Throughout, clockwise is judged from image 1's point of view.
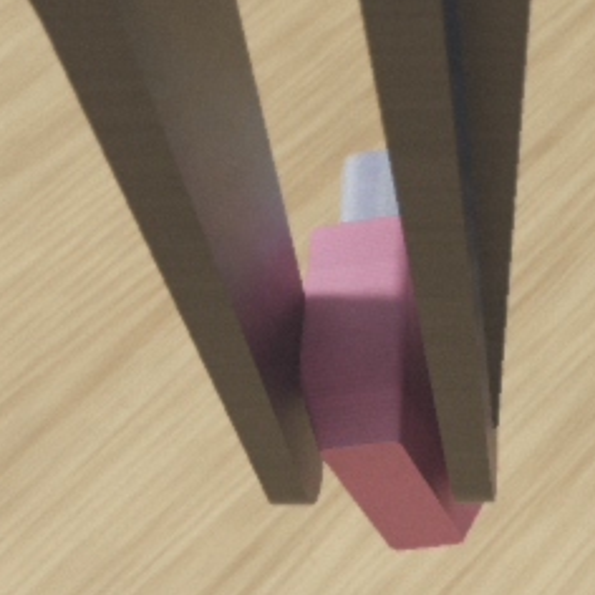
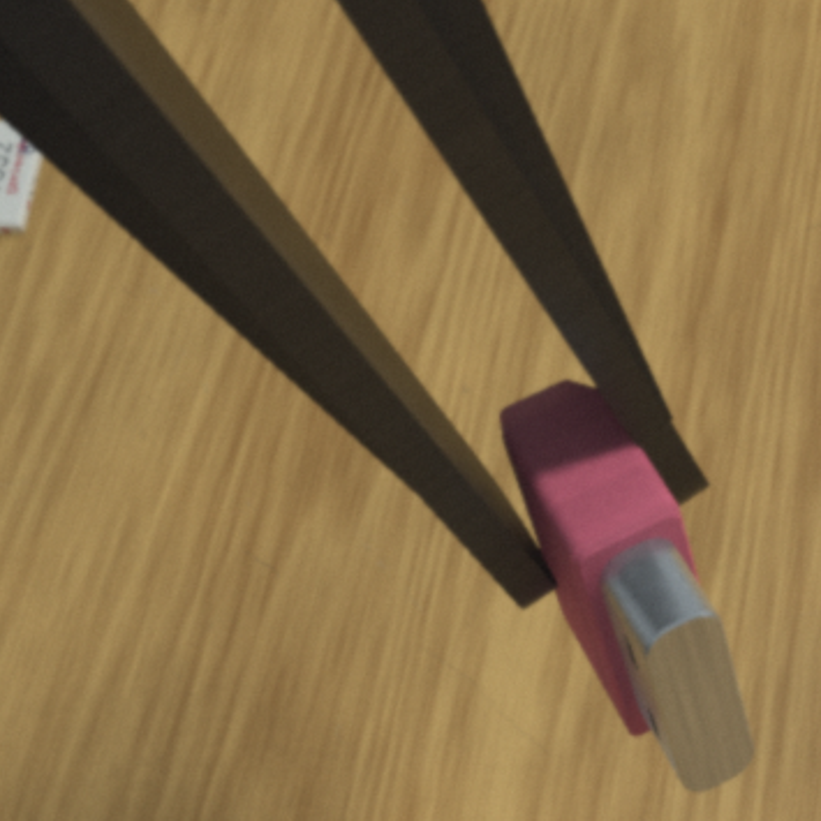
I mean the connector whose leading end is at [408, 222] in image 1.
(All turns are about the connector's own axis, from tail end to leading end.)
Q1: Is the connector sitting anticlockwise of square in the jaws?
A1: Yes
